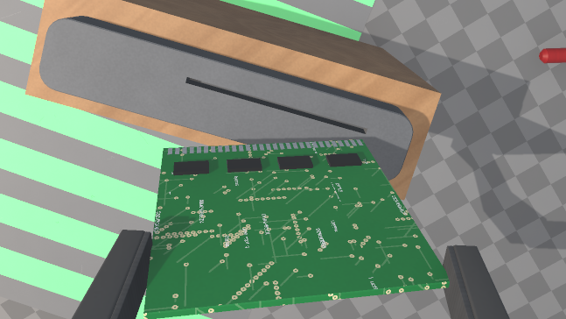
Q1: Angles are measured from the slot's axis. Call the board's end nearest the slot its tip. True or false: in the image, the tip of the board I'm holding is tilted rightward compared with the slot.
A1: False
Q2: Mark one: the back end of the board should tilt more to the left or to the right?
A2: left
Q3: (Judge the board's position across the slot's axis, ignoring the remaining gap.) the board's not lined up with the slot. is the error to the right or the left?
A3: to the left
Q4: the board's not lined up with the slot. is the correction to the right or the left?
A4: to the right
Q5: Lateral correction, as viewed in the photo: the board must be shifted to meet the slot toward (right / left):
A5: Right
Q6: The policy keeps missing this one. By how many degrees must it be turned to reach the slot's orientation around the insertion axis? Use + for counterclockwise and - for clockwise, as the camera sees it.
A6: -14°
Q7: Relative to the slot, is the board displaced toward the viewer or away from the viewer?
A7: Away from the viewer
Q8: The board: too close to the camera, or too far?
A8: Too far
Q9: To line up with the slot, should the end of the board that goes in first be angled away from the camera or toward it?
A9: away
